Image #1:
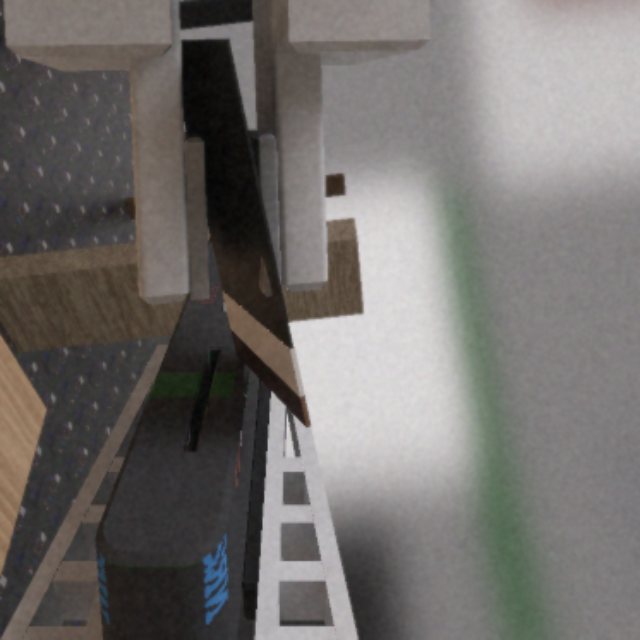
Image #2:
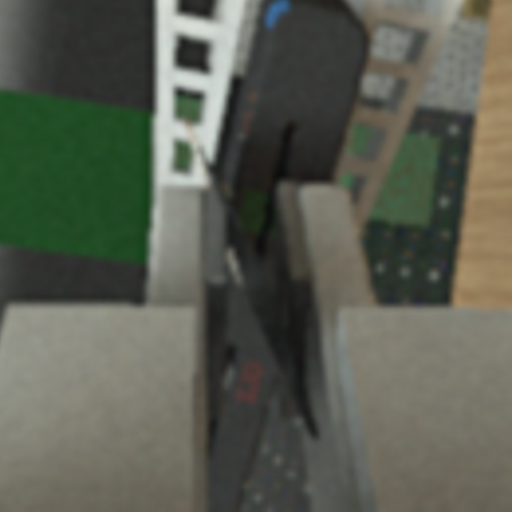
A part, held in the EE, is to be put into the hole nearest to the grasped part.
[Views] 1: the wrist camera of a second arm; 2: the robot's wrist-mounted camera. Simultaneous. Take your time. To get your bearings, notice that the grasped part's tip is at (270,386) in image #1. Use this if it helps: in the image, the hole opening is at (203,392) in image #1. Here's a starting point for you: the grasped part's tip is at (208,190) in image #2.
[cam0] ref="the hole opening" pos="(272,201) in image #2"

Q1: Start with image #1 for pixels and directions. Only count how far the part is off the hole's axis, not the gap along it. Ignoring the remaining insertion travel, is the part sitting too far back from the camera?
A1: No.
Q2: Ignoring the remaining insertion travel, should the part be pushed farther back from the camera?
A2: Yes.
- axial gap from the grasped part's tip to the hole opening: 1.0 mm
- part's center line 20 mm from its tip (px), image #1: (237,240)
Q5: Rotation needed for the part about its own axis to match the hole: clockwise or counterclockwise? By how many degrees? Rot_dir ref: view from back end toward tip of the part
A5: 29° clockwise
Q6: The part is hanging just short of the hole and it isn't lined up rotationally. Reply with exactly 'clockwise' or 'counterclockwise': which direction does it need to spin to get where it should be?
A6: clockwise
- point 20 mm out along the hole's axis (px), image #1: (198,245)
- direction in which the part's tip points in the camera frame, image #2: [-0.18, -0.44, 0.88]
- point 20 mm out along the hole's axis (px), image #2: (284,270)
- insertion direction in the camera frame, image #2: [0.00, -0.41, 0.91]
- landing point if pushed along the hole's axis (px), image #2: (208,187)
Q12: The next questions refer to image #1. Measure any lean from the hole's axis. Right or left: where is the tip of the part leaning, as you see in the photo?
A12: right
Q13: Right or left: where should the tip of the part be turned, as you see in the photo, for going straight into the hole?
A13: left
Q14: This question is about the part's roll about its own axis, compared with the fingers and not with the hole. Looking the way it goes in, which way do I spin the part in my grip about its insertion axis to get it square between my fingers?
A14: Clockwise
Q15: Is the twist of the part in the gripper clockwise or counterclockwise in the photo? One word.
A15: counterclockwise
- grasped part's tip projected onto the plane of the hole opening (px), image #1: (270,394)
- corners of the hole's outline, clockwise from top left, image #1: (210,347), (219,347), (195,450), (182,450)
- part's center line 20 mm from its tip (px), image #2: (242,262)
